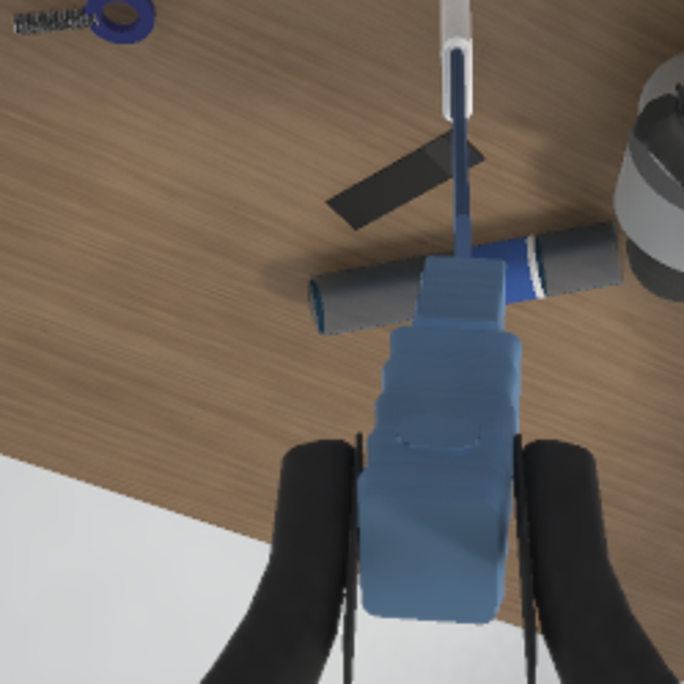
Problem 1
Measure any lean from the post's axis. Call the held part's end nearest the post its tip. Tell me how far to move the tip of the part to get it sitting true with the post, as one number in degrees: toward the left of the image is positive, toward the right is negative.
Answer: 6°

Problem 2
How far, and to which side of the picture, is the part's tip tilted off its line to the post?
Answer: 6° to the right
